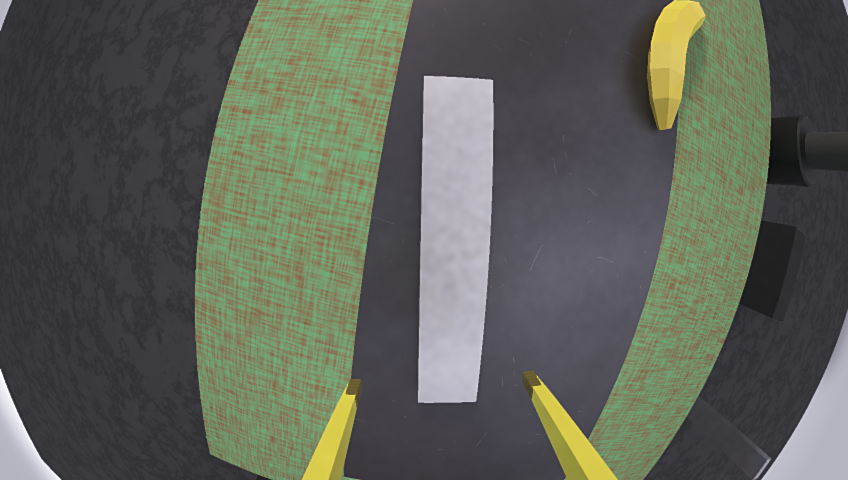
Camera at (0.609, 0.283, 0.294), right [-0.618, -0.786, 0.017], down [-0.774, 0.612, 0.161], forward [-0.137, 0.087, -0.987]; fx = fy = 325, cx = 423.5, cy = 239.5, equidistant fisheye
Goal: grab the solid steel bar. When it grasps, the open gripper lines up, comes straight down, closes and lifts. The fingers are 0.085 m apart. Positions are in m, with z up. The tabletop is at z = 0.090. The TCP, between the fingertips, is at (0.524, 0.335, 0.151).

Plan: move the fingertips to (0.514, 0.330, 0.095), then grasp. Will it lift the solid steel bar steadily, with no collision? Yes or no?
No
